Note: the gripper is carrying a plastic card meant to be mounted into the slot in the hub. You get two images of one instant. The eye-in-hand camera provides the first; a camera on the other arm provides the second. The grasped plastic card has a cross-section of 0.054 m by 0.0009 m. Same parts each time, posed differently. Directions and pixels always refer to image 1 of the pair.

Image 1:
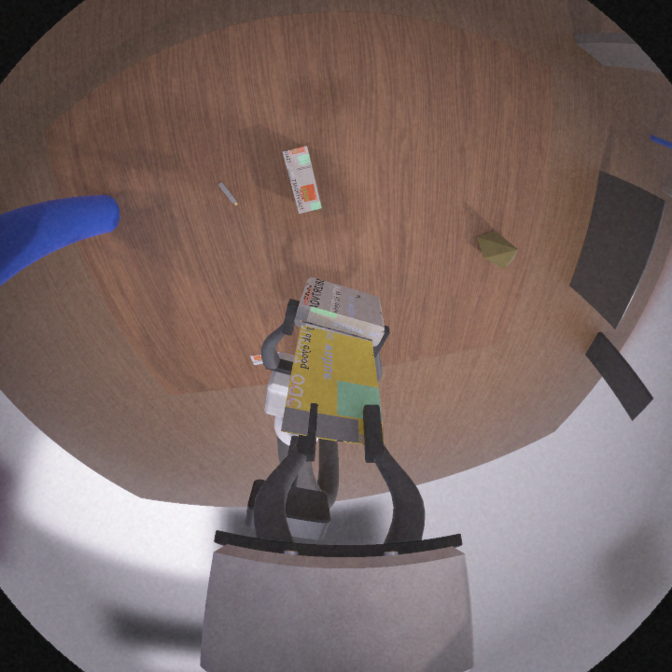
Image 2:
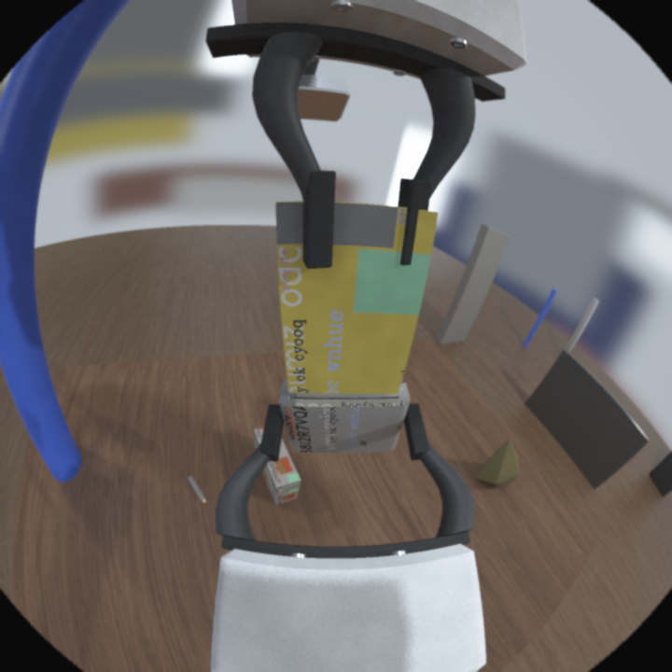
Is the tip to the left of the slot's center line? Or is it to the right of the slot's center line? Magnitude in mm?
0 mm
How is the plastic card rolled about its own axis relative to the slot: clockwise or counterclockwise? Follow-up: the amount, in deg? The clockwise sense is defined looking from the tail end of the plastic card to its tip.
counterclockwise, 1 degree
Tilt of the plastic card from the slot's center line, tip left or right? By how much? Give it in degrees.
left, 2 degrees
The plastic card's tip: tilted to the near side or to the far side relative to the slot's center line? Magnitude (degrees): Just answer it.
0 degrees
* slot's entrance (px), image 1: [337, 331]

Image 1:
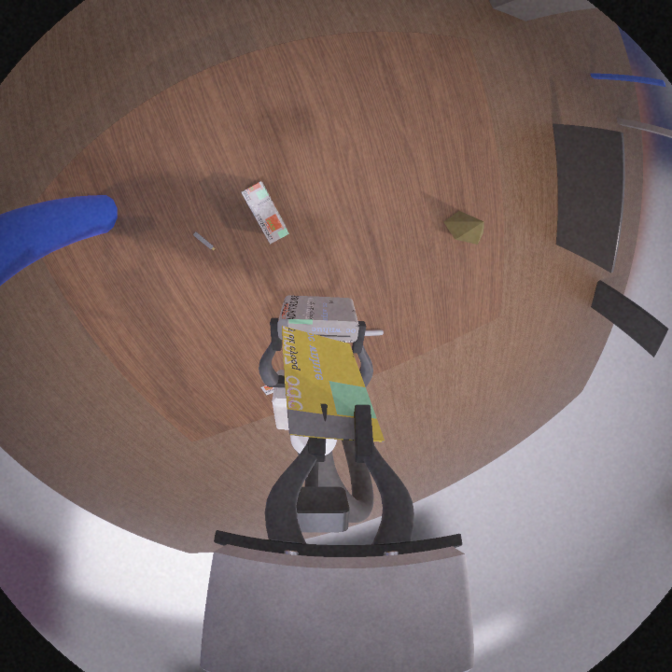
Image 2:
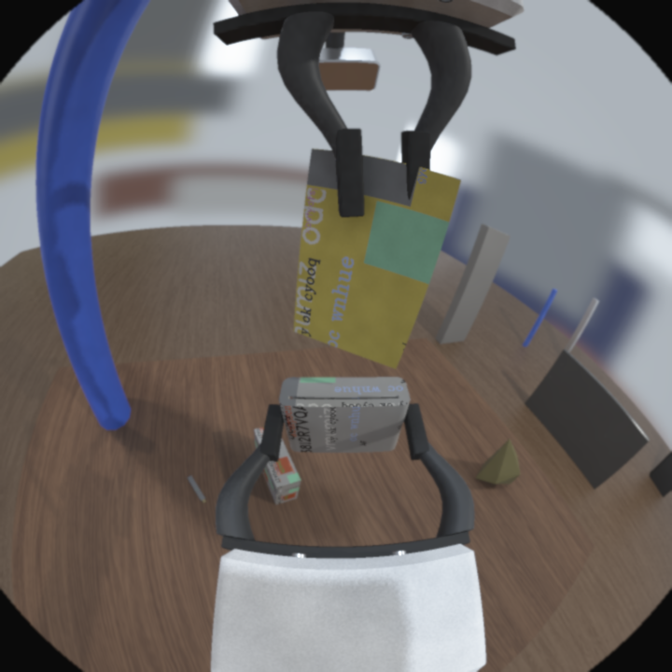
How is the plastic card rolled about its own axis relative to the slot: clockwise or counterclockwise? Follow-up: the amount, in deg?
clockwise, 21 degrees
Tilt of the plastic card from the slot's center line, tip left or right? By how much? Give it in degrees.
left, 8 degrees
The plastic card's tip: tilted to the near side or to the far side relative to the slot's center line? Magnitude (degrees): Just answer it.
near side, 4 degrees
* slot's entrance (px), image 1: [317, 335]

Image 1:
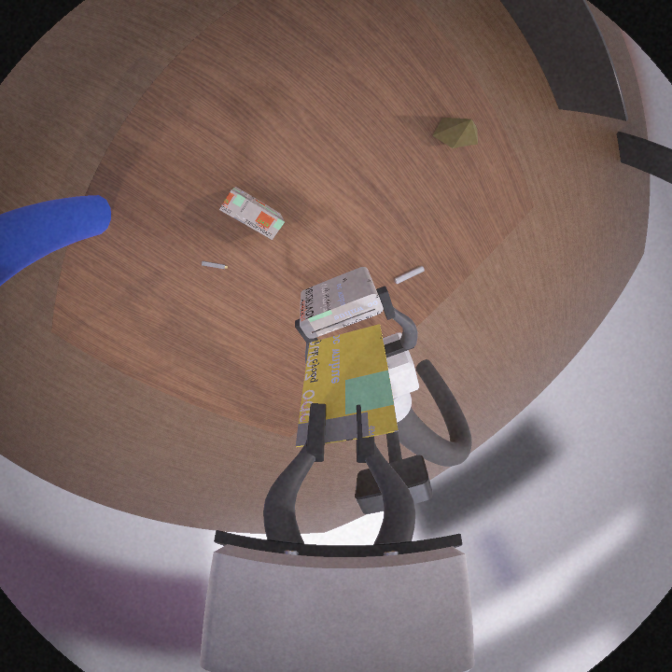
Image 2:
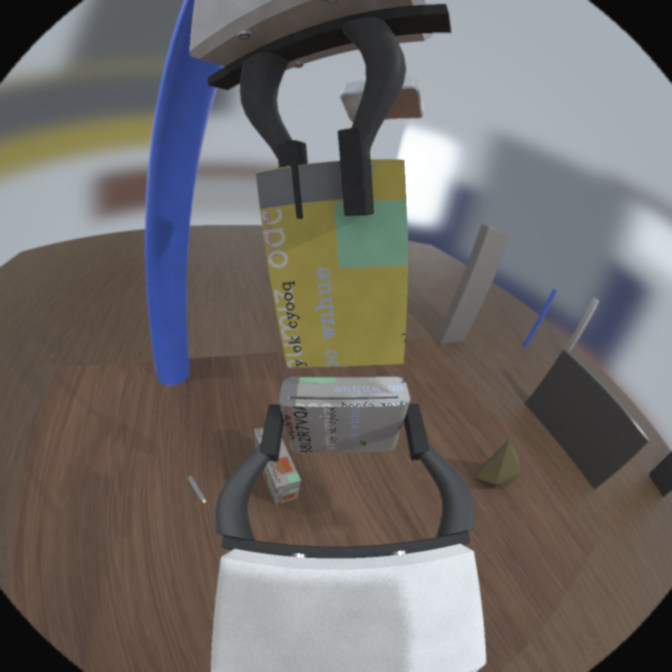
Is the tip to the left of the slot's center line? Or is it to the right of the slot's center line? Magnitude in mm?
left, 1 mm
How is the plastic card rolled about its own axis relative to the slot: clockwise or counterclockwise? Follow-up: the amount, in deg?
clockwise, 3 degrees
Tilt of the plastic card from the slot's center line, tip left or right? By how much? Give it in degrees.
right, 6 degrees
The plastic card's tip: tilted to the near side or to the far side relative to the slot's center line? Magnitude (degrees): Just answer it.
far side, 5 degrees
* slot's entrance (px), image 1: [342, 321]

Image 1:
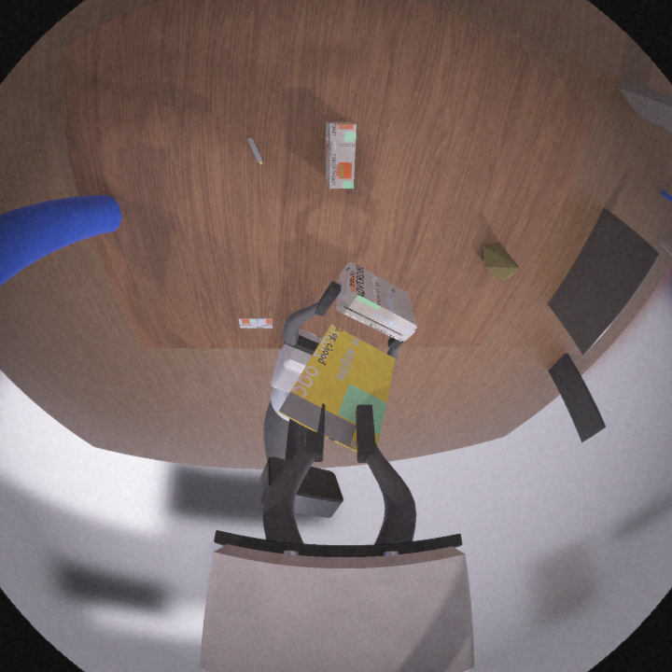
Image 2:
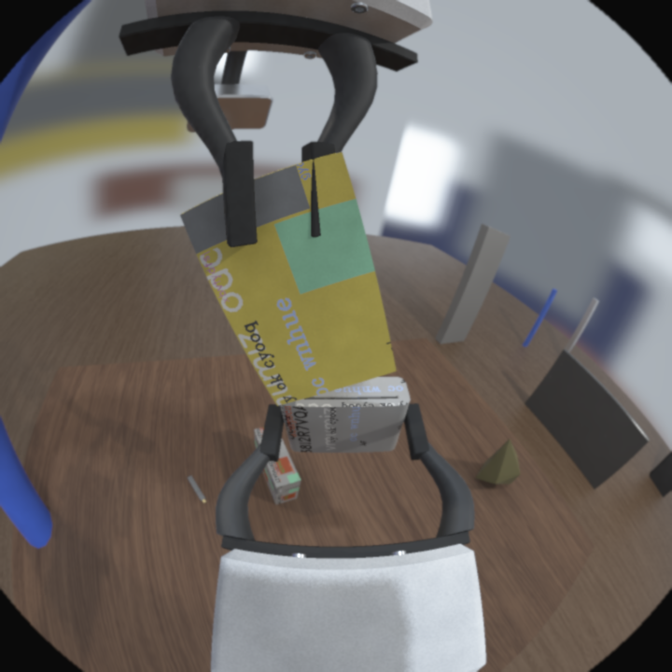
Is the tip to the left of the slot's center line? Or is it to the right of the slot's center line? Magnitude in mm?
left, 9 mm
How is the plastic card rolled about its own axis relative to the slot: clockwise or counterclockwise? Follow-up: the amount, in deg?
counterclockwise, 7 degrees
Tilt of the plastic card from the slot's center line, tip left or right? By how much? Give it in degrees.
right, 12 degrees
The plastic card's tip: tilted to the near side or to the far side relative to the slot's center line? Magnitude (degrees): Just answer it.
far side, 11 degrees
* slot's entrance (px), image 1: [374, 321]

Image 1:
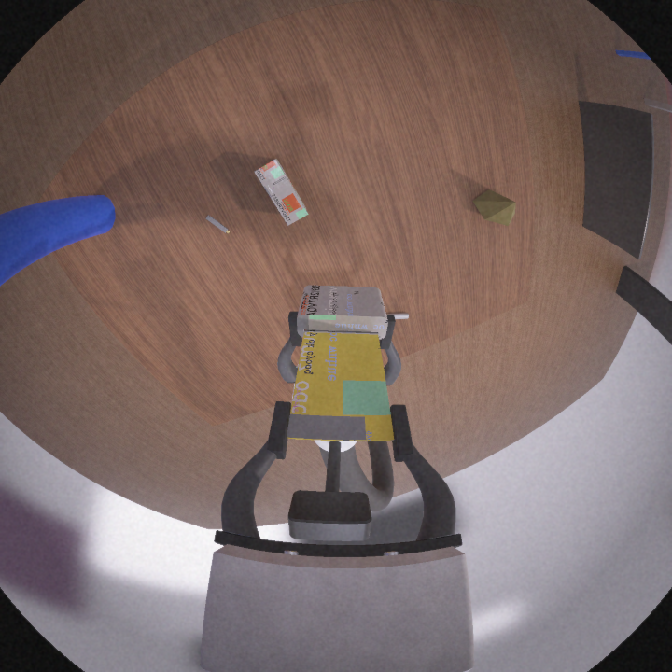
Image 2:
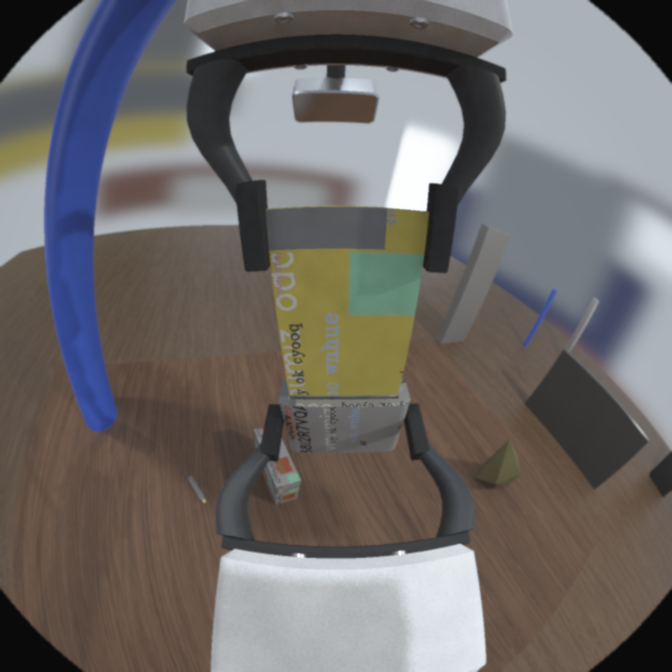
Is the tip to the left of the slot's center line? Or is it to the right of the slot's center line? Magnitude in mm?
0 mm
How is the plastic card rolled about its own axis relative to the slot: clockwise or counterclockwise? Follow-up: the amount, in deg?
0 degrees
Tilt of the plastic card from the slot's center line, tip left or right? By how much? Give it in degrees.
0 degrees
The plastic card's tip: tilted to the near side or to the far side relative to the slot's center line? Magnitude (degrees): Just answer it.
0 degrees
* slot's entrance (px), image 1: [341, 332]

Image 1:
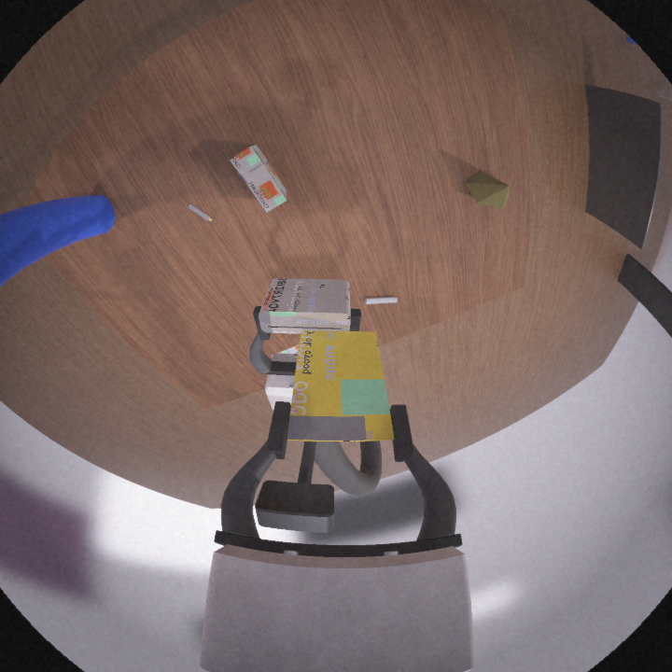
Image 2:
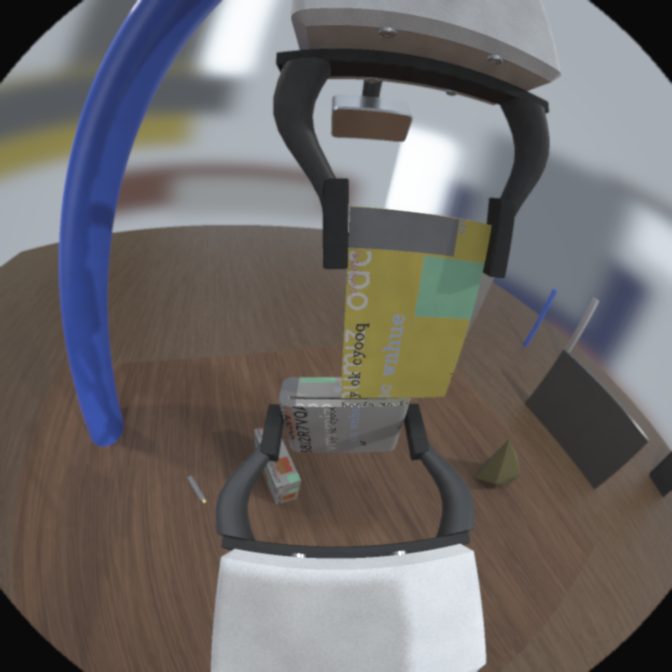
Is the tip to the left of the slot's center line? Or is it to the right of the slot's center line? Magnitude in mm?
right, 25 mm
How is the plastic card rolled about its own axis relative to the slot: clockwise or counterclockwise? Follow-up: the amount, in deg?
0 degrees
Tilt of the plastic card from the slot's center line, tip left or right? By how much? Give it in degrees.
left, 1 degree
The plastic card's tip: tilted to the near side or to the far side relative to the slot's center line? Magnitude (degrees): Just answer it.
far side, 3 degrees
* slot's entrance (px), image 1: [303, 328]
